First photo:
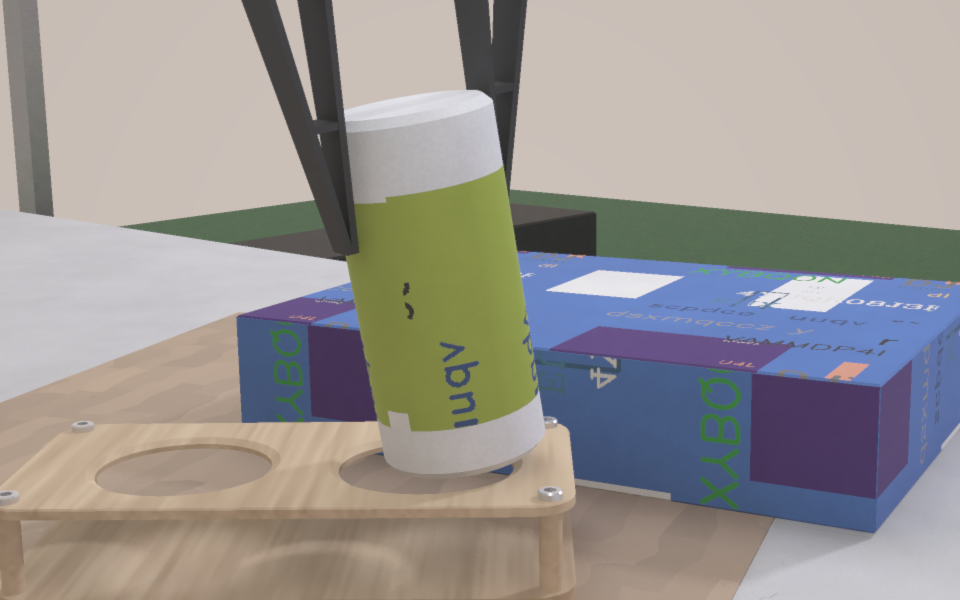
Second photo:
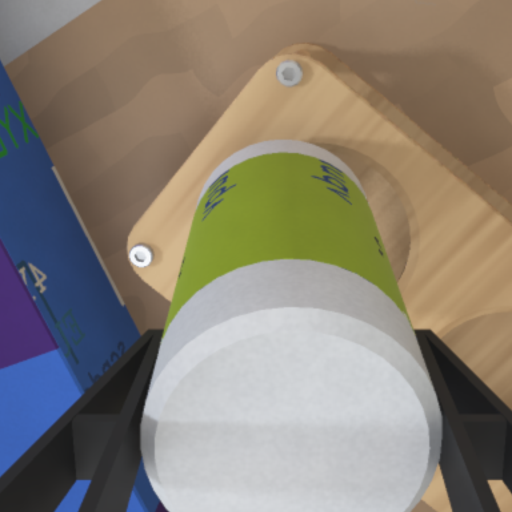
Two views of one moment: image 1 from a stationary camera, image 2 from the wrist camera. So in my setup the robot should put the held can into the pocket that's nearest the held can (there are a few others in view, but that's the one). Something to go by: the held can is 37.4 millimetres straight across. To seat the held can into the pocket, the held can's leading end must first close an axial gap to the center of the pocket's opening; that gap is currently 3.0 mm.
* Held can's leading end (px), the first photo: [466, 449]
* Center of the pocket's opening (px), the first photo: [426, 462]
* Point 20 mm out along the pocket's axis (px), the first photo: [424, 378]
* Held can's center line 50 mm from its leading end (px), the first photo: [429, 239]
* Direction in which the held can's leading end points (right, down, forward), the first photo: [0.16, 0.95, 0.25]
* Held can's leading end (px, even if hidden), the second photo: [282, 220]
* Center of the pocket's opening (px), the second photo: [318, 240]
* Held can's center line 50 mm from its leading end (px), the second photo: [287, 332]
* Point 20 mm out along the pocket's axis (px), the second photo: [308, 275]
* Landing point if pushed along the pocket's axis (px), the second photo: [284, 216]
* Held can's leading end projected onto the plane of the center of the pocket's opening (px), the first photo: [466, 461]
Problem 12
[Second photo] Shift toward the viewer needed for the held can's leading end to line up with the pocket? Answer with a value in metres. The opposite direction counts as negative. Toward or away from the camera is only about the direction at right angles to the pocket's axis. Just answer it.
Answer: -0.0028
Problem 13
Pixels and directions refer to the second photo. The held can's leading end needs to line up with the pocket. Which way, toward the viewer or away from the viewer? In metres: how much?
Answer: Away, 0.0028 m
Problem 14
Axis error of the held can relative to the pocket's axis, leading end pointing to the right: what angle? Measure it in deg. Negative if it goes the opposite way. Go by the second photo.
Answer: -9
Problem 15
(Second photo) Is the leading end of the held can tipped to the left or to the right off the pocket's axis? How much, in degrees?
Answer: Left, 9°
